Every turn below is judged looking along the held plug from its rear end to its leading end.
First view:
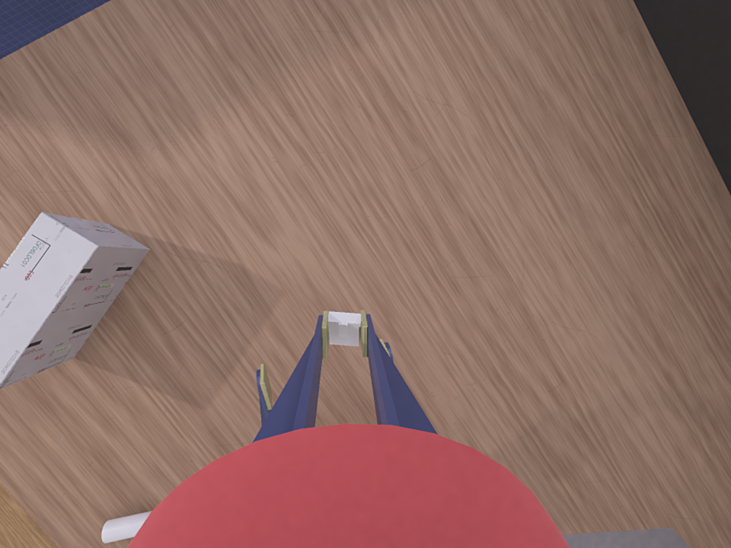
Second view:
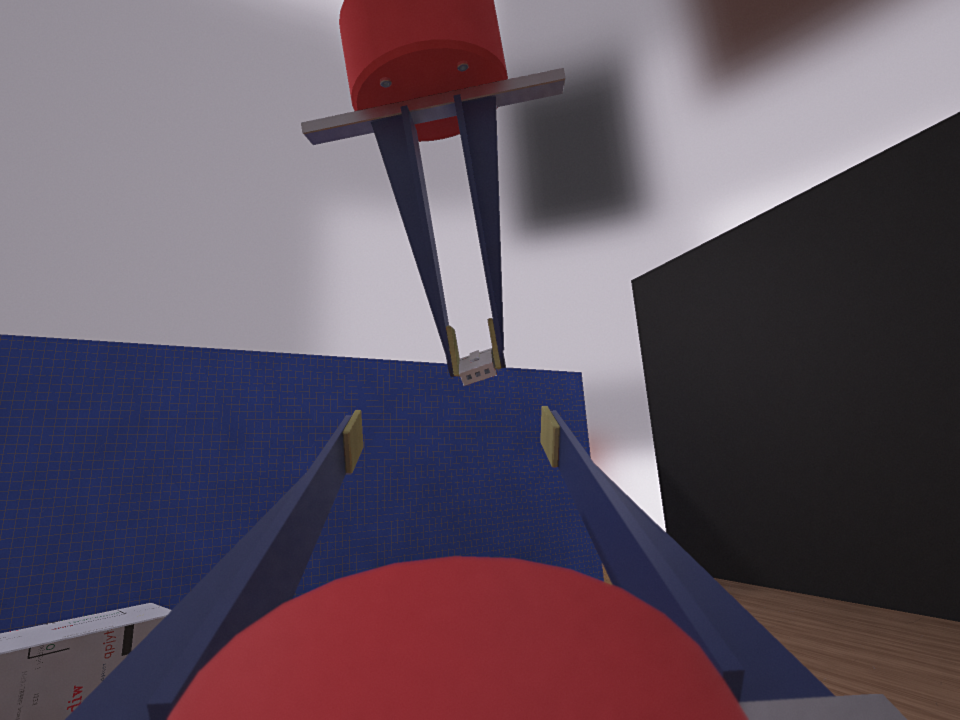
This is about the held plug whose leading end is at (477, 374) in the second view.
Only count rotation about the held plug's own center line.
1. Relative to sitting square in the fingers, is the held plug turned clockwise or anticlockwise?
clockwise
